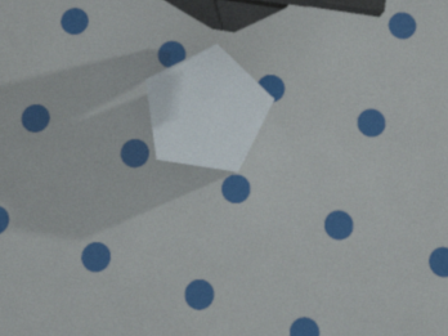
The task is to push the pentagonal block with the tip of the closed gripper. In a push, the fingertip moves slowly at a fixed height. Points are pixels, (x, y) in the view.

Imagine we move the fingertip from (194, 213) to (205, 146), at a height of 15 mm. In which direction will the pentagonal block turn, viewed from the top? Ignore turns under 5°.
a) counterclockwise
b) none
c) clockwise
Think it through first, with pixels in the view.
In the view, it goes mostly up.
The center of mass is at (209, 115).
The push's line passes through the center of mass.
Pushing up, through the center of mass, slides it with almost no turn.
Answer: b
